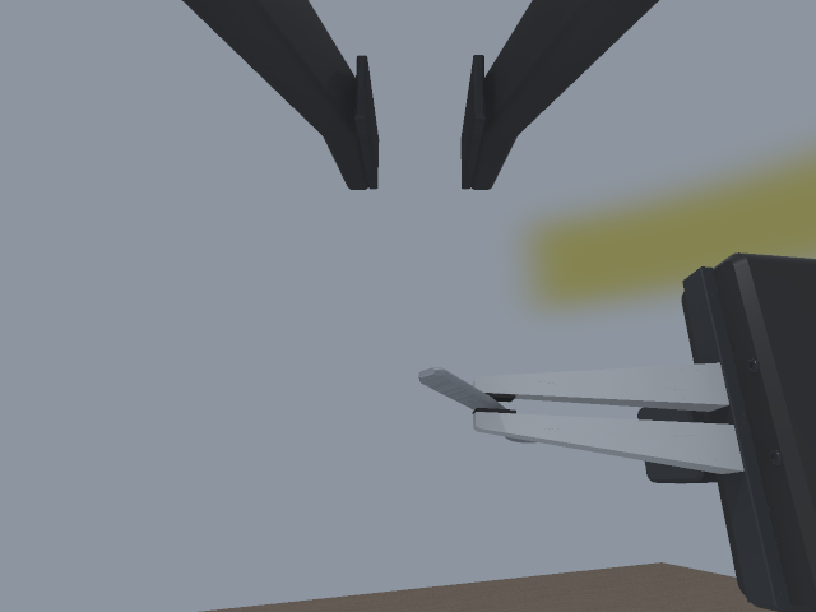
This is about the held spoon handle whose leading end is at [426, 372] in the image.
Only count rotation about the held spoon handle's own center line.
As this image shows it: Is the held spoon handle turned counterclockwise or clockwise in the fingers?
Counterclockwise
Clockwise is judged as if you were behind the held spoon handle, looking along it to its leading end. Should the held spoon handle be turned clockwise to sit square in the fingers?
No
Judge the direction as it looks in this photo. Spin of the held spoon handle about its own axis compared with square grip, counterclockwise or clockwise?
Counterclockwise
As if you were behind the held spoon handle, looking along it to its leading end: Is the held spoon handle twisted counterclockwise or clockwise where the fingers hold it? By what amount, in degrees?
10° clockwise
